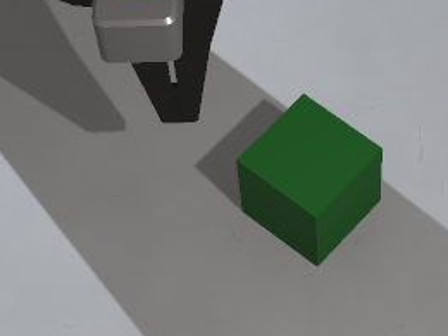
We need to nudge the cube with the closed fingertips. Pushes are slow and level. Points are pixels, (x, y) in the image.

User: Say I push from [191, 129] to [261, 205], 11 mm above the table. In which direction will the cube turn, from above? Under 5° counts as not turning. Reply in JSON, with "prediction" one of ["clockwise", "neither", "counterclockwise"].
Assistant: {"prediction": "counterclockwise"}
